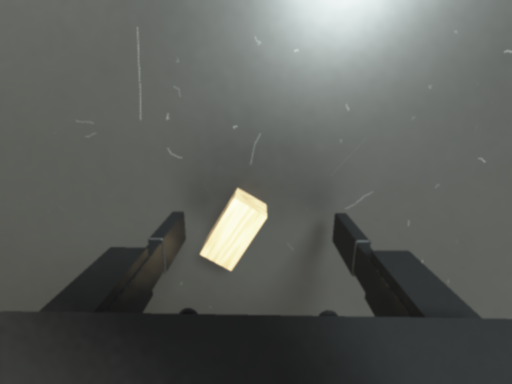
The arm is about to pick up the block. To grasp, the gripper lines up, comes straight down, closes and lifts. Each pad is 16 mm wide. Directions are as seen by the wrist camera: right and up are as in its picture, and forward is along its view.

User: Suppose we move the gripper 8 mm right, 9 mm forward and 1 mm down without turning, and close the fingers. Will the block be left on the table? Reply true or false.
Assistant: false

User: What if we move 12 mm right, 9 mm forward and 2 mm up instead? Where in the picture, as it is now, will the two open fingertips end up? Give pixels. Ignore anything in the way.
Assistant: [208, 221] and [348, 222]
